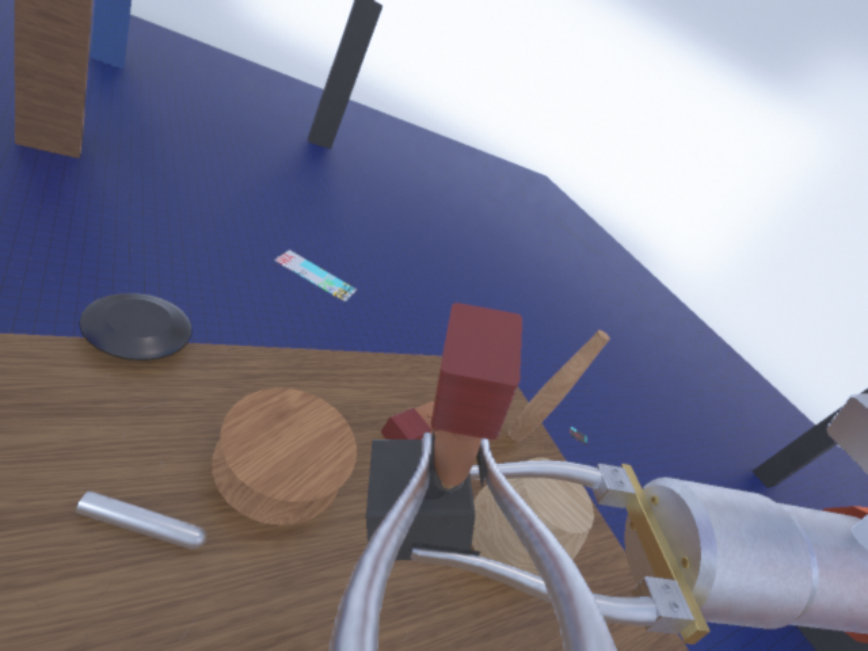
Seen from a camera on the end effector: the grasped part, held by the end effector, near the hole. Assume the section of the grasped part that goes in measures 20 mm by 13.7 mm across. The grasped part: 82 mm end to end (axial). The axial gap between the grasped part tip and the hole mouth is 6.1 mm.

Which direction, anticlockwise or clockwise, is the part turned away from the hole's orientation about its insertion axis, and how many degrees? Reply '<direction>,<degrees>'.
clockwise,10.4

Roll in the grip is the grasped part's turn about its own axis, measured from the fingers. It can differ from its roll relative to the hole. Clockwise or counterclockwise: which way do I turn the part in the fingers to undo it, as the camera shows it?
counterclockwise

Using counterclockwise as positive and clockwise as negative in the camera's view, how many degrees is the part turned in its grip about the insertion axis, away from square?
-8.4°

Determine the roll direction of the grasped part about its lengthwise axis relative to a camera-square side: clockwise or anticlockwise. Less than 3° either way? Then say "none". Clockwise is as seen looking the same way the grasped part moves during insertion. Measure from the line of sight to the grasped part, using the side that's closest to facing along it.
anticlockwise

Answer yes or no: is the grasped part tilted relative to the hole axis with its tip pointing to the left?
yes

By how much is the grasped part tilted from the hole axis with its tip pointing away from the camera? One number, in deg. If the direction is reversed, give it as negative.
13.3

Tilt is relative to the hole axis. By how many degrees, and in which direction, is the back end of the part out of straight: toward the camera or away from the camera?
13.3°, toward the camera

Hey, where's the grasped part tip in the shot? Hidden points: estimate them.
[449, 470]

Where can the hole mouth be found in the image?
[430, 479]

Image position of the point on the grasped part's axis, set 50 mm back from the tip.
[467, 402]

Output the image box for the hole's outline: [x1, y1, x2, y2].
[413, 460, 447, 499]

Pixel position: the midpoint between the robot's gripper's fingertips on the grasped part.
[454, 439]

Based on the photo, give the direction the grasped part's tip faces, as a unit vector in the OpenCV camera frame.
[-0.10, 0.68, 0.73]

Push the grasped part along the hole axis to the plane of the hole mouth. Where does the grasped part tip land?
[448, 479]
